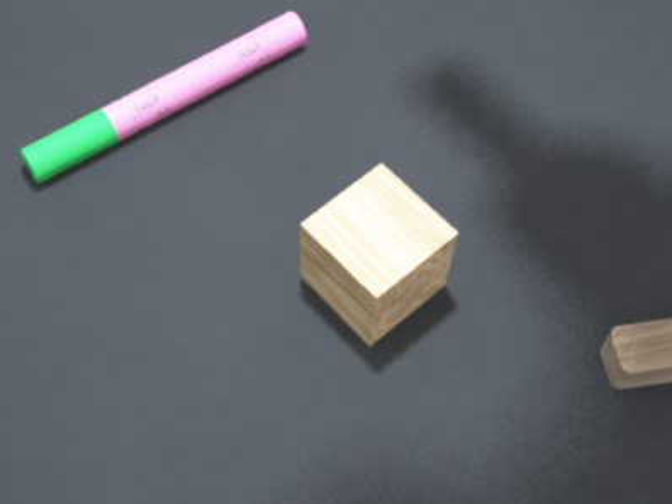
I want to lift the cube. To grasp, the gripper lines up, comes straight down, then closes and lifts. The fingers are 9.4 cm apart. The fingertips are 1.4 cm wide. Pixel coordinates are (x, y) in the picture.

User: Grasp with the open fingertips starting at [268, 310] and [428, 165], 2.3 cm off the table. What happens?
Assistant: It's held firmly, and lifts cleanly.
